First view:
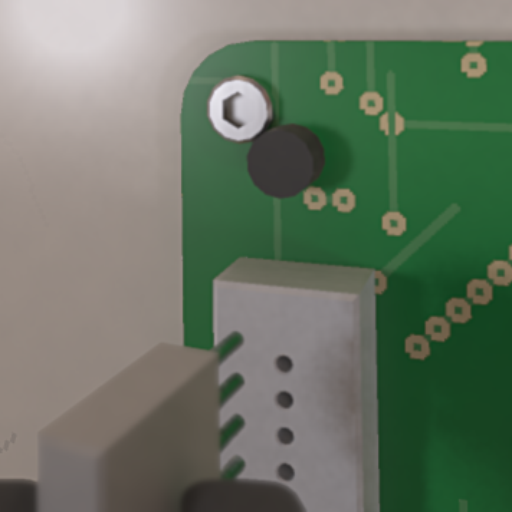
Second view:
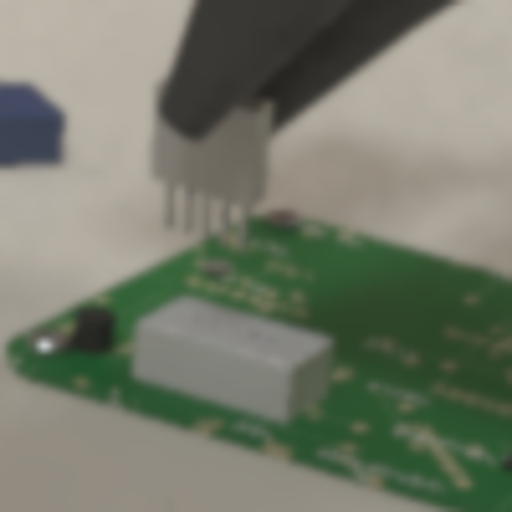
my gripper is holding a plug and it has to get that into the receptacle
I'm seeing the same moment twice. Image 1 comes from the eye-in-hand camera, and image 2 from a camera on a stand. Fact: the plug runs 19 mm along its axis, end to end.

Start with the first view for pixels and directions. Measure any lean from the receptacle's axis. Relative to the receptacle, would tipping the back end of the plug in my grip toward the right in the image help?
Yes
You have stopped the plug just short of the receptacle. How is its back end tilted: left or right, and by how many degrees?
Left, 6°
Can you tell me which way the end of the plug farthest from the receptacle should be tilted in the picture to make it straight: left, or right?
Right
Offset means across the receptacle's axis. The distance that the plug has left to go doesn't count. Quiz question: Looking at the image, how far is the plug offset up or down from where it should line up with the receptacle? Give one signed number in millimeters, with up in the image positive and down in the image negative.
+5 mm
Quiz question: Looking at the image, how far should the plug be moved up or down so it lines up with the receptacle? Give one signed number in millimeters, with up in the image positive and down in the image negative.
-5 mm
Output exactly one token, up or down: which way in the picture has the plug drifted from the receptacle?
up
